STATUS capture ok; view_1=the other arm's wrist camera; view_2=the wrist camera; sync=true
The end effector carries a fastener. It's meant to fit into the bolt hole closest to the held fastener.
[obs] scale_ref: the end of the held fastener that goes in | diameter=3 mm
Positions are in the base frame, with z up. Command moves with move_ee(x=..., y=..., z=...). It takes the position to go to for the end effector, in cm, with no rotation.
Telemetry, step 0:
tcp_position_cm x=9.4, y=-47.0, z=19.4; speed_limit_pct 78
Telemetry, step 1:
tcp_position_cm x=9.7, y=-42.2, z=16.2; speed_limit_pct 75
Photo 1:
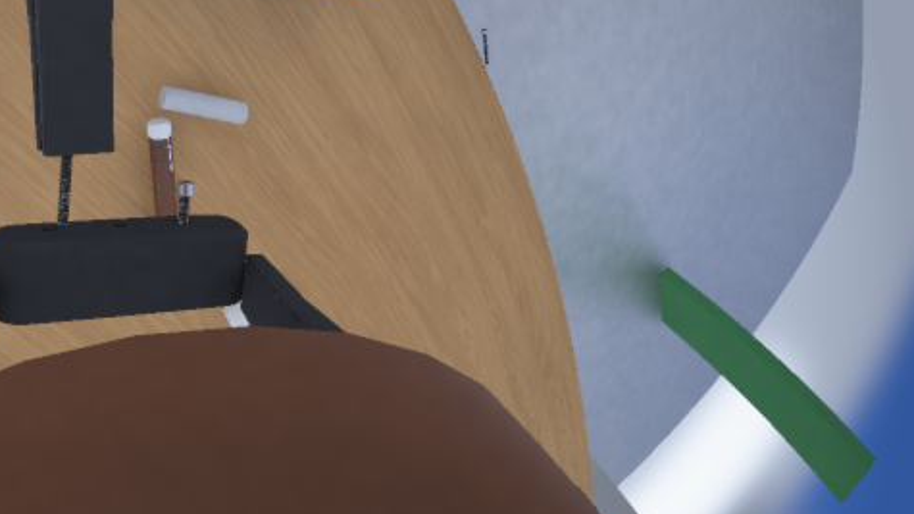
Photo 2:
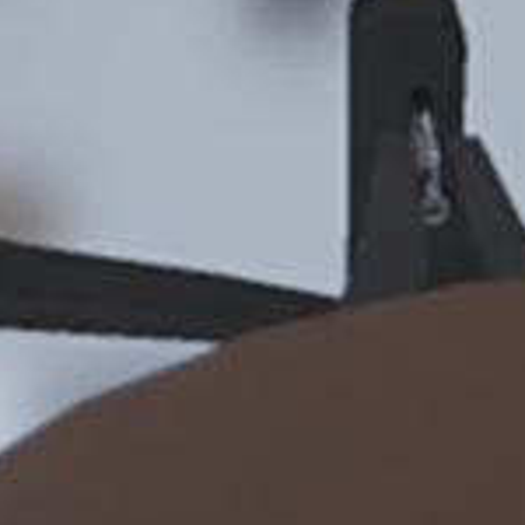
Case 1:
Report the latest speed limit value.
75%

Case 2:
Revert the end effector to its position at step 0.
move_ee(x=9.4, y=-47.0, z=19.4)
